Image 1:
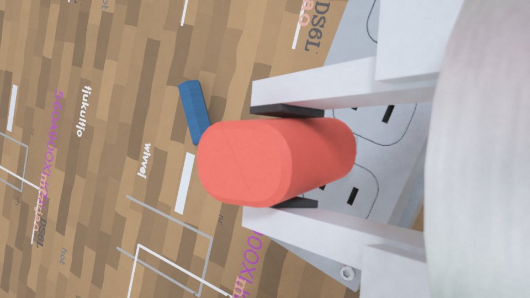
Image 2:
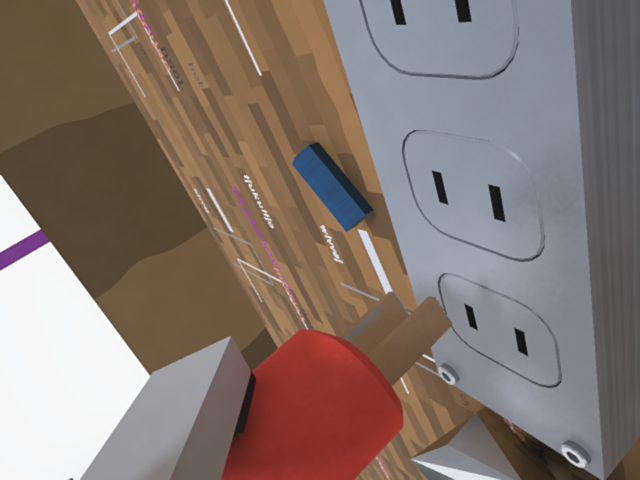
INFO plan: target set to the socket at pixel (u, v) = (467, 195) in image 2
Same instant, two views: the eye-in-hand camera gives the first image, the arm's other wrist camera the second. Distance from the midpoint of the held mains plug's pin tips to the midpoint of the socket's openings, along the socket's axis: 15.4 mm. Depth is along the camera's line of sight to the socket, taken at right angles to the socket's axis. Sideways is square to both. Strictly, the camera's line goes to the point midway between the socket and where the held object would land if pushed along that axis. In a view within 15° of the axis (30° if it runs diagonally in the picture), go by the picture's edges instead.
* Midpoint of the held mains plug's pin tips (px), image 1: [338, 143]
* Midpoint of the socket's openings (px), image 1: [372, 107]
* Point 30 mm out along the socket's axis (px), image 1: [342, 102]
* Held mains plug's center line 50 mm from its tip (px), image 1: [264, 159]
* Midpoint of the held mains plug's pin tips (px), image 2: [420, 305]
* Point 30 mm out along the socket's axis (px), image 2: [341, 294]
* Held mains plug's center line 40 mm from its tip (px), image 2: [252, 468]
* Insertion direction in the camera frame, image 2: [0.75, -0.55, 0.36]
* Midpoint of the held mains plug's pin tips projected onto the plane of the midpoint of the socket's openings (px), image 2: [474, 258]
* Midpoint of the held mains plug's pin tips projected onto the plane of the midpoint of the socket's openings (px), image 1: [353, 143]
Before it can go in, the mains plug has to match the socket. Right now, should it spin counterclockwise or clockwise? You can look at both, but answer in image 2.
clockwise
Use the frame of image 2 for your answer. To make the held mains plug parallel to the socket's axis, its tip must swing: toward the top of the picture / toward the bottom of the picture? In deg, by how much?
Down, 2.9°
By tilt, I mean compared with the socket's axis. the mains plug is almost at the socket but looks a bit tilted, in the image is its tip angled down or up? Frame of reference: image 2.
its tip is angled up.
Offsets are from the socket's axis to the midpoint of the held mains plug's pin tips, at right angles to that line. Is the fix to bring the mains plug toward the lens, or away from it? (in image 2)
Toward the lens, 12 mm.
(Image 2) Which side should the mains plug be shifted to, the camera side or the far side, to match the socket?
The camera side, 12 mm.
